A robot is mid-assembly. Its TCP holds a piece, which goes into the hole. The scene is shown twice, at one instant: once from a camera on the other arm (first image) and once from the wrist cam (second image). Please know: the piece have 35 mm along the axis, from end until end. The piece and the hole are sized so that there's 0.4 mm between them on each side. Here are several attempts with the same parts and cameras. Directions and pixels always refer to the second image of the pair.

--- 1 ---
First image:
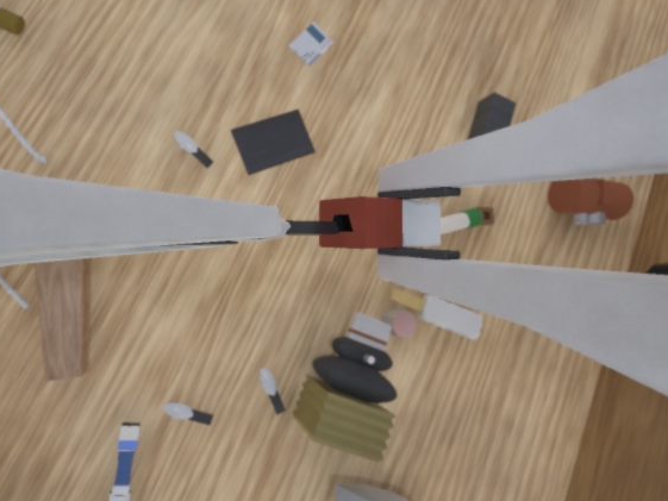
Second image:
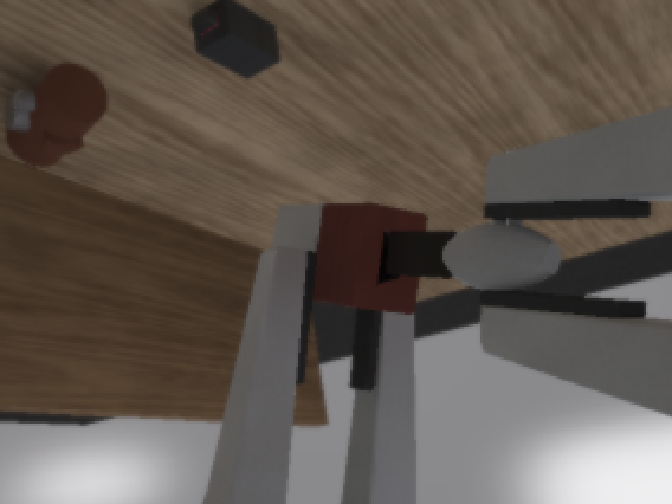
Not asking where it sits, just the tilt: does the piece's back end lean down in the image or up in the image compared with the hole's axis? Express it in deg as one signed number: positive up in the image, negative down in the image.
1
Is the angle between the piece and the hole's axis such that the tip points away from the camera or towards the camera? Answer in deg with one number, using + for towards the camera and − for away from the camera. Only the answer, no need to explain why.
0
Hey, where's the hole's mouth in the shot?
(391, 259)
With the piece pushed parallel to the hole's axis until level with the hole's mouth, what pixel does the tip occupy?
(385, 252)
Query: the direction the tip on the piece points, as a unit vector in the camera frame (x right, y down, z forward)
[-0.52, -0.04, 0.86]

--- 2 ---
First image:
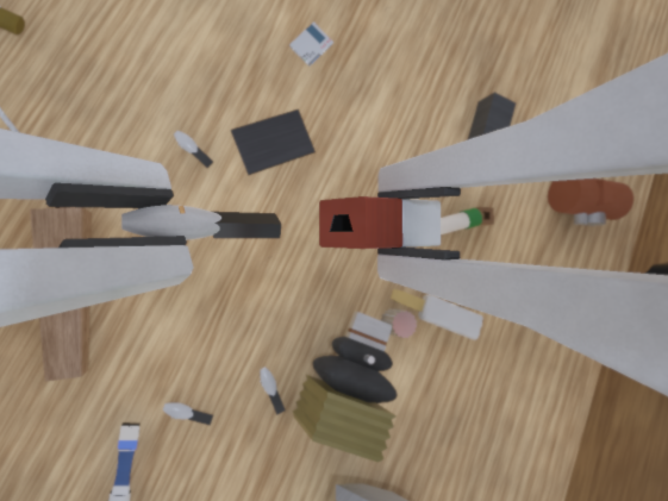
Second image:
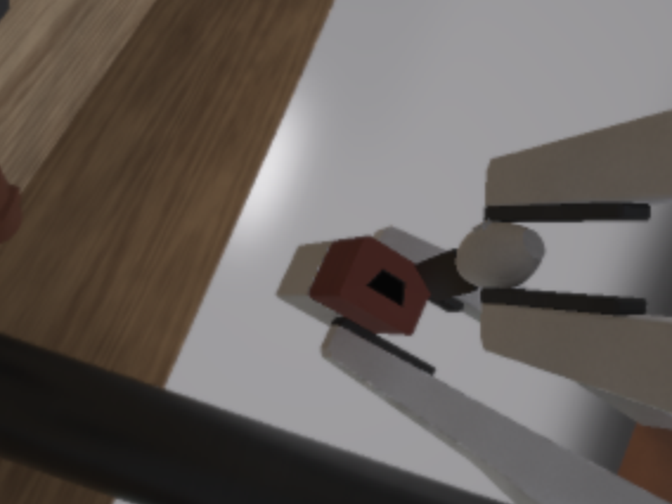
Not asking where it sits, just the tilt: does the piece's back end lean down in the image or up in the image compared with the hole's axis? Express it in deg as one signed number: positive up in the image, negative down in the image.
7
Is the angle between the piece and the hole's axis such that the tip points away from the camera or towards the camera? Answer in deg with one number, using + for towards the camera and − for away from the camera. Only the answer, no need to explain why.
-10
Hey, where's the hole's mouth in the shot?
(389, 286)
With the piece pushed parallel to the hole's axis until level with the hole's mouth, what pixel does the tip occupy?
(378, 281)
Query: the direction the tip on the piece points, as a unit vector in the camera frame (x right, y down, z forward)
[-0.25, 0.14, 0.96]

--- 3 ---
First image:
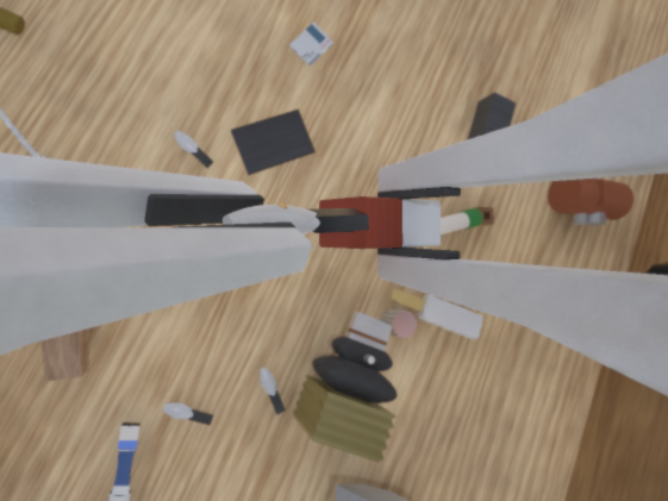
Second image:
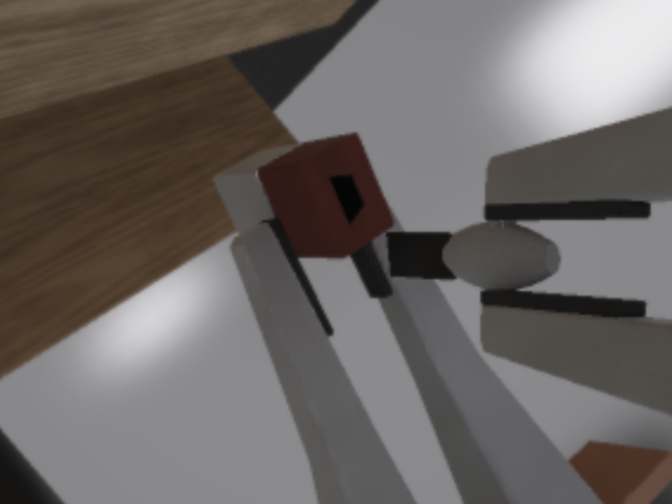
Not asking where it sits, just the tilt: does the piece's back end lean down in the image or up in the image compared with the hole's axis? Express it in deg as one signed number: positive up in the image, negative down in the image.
-1
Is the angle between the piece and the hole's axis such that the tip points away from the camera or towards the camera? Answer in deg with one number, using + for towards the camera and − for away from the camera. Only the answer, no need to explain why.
-2
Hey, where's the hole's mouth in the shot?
(349, 195)
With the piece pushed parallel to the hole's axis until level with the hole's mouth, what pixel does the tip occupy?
(378, 252)
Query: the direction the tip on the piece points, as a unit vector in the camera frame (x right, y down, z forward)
[-0.52, -0.04, 0.86]

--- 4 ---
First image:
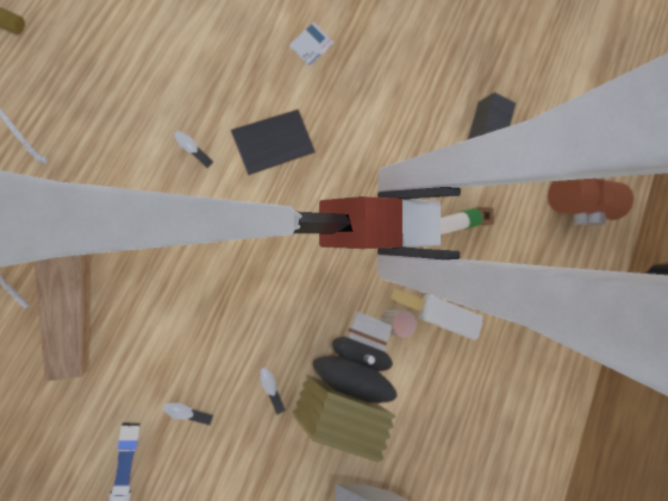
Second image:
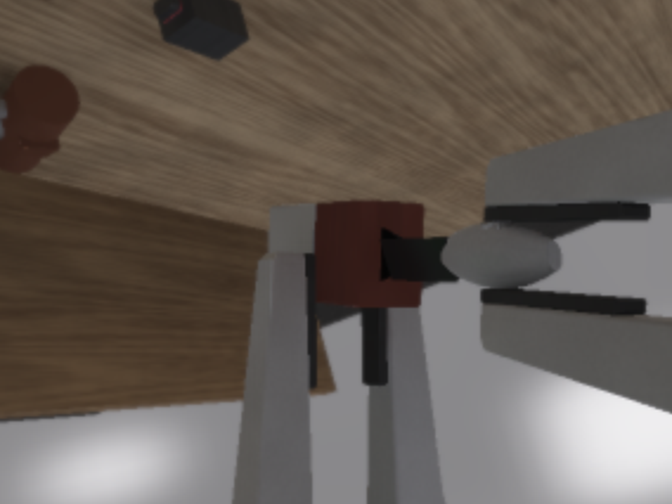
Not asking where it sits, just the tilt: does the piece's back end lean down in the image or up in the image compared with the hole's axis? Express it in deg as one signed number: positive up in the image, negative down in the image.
1
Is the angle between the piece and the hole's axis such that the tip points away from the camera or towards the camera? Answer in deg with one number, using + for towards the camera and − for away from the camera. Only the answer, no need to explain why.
1
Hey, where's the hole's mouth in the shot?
(392, 254)
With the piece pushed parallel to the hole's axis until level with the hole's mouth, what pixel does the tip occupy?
(391, 256)
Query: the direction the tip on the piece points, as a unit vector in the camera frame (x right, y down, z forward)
[-0.54, -0.01, 0.84]

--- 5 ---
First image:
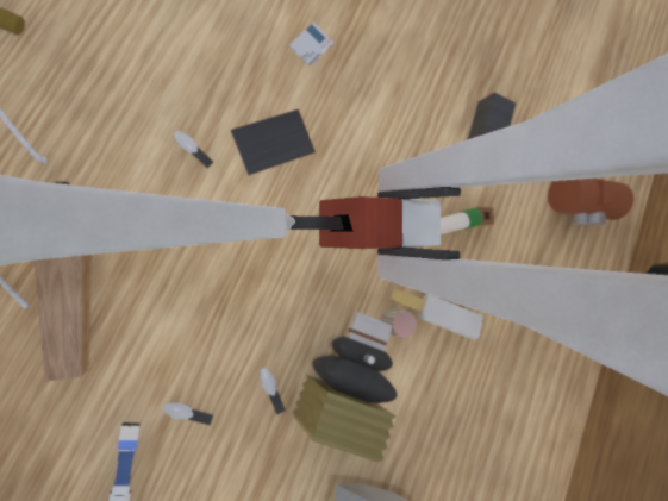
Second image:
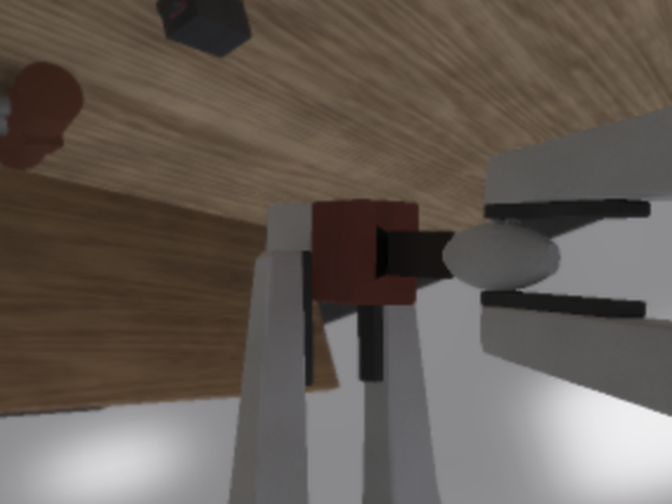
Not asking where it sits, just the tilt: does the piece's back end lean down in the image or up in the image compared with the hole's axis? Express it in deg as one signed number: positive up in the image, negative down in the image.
0
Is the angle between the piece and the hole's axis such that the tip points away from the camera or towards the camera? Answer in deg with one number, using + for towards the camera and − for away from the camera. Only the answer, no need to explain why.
0
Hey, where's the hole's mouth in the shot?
(387, 253)
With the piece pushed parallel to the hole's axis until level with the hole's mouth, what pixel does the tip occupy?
(387, 253)
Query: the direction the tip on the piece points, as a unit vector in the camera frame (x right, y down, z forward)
[-0.52, -0.04, 0.86]

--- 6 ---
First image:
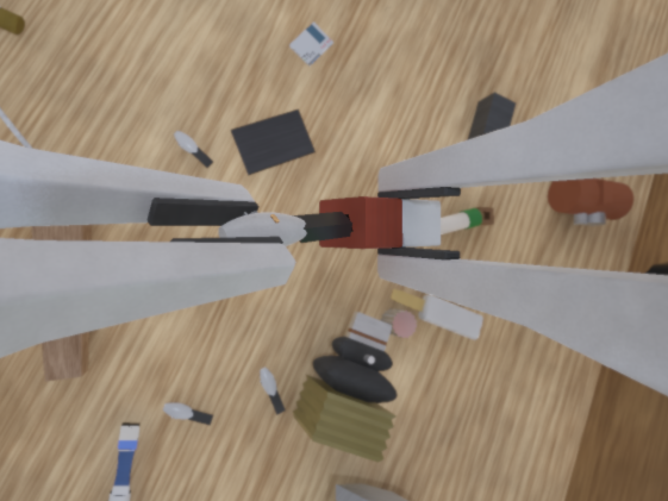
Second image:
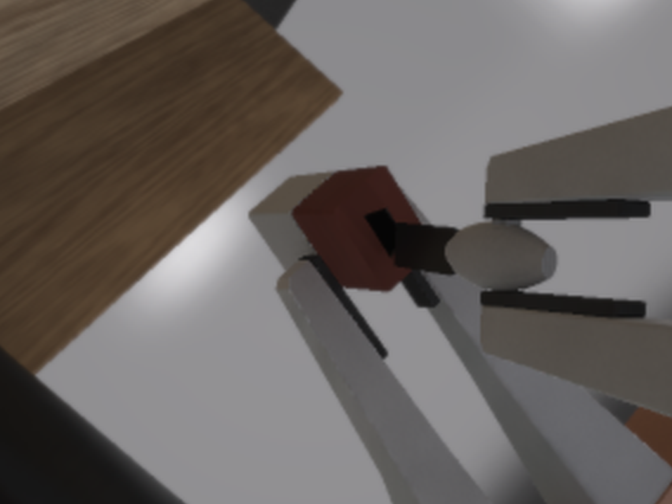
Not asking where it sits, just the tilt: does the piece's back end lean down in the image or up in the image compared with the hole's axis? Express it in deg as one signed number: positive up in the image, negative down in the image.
-3
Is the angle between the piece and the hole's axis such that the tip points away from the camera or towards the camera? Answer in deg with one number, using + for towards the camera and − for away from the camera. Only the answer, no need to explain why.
-3
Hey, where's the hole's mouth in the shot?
(386, 229)
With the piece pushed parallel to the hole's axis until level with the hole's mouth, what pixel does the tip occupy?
(396, 244)
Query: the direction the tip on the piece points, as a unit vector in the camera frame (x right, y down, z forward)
[-0.46, -0.10, 0.88]
